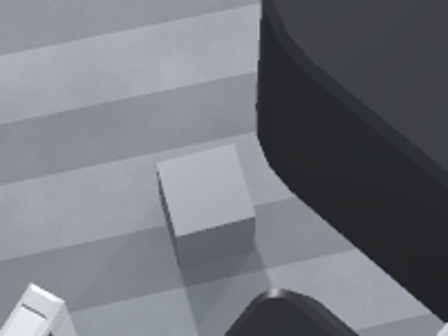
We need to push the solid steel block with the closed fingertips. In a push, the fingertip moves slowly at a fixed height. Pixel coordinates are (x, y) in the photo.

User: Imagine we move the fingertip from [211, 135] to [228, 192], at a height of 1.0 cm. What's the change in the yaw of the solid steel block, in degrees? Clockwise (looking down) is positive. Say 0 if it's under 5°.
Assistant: 35
